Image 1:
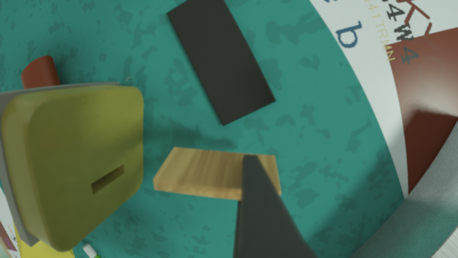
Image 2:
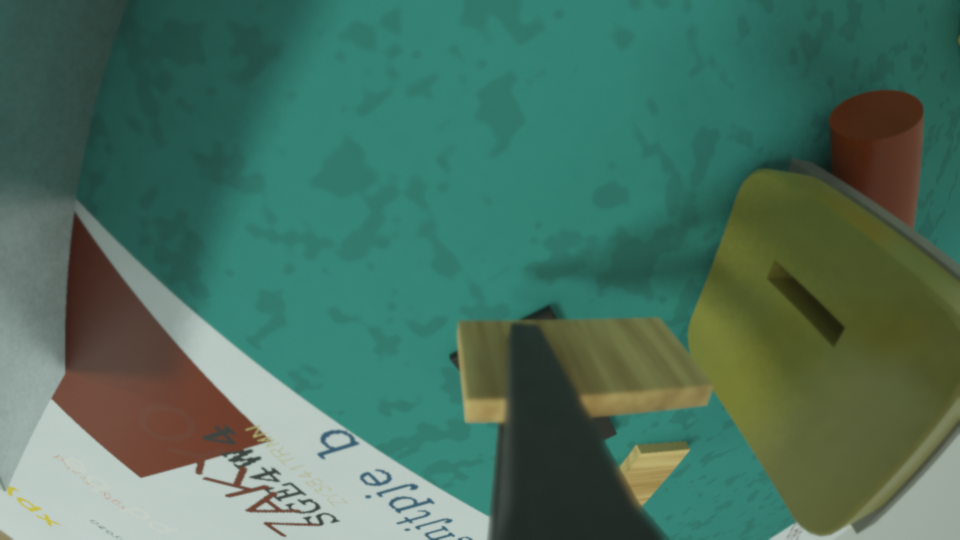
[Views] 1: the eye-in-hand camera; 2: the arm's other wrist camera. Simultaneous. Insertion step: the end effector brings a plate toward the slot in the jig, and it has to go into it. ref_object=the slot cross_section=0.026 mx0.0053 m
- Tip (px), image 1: (164, 166)
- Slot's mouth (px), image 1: (109, 178)
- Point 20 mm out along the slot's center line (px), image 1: (145, 188)
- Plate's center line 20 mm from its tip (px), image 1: (214, 171)
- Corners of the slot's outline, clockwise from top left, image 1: (91, 184), (123, 163), (124, 173), (92, 194)
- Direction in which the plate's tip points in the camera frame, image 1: [-0.99, -0.08, 0.07]
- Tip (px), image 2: (682, 357)
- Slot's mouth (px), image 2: (803, 300)
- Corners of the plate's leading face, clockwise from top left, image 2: (660, 317), (715, 384), (707, 405), (655, 335)
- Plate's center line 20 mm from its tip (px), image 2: (590, 362)
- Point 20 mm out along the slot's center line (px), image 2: (740, 305)
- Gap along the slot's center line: 29.7 mm
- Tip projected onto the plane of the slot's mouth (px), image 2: (781, 345)
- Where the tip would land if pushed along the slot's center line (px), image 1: (107, 153)
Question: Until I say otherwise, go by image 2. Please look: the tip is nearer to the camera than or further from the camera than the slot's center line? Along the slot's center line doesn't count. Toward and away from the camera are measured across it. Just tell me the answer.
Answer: Further
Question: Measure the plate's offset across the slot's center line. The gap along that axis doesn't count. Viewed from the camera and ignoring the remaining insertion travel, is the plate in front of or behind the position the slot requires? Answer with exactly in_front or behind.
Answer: behind
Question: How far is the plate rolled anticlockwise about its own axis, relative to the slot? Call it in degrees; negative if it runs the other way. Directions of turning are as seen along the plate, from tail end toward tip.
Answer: +9
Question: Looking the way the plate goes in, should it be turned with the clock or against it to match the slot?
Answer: With it
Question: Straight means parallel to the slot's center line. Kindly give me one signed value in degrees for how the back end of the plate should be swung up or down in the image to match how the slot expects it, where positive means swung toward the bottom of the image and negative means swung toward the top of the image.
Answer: +2°
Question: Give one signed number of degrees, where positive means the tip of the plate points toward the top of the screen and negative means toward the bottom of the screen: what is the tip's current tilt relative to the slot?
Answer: -2
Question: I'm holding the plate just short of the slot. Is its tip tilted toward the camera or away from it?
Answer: Toward the camera.
